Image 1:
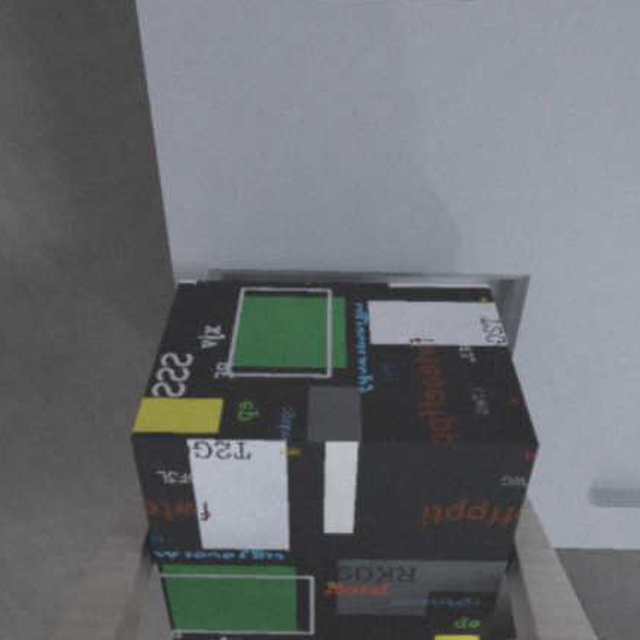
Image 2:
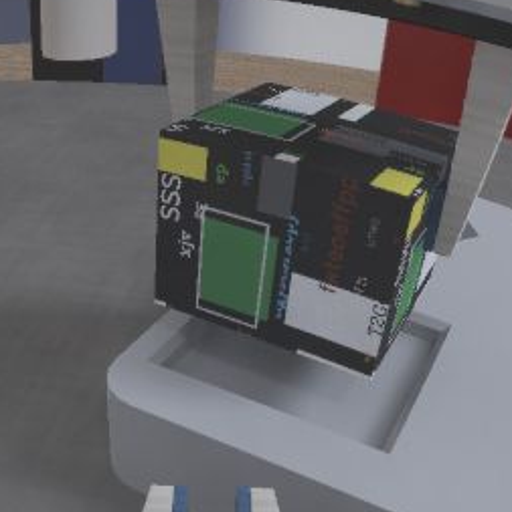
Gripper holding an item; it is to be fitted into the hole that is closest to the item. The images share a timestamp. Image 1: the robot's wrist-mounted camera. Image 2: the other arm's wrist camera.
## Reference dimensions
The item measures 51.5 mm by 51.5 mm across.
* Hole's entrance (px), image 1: (361, 400)
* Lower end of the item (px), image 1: (331, 405)
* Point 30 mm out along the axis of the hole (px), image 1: (364, 505)
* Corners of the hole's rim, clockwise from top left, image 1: (220, 279), (517, 284), (473, 496), (239, 491)
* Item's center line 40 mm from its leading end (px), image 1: (330, 567)
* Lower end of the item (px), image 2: (302, 288)
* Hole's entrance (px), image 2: (312, 339)
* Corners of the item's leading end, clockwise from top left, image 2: (154, 303), (252, 222), (429, 280), (369, 381)
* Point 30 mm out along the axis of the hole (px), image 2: (331, 228)
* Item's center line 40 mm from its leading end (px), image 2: (327, 133)
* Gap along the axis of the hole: 9 mm
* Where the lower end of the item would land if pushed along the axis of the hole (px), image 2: (298, 320)
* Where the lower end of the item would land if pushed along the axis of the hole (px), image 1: (331, 376)
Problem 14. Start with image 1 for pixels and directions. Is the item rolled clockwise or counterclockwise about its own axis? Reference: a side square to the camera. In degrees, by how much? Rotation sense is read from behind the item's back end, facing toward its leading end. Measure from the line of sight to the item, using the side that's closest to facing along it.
Clockwise, 1°
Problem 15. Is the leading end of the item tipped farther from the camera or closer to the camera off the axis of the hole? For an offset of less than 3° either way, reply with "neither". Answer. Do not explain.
neither
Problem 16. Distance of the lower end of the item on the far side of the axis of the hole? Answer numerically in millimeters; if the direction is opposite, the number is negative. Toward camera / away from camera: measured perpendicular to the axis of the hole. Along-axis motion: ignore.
-6
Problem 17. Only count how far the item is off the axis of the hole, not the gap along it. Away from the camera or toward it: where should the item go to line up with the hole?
Away from it
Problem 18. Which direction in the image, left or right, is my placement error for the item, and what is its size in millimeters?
Left, 6 mm
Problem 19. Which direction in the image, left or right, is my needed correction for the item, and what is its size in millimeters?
Right, 6 mm
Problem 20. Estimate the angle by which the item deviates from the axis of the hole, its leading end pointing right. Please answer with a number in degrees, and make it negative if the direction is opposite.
-1
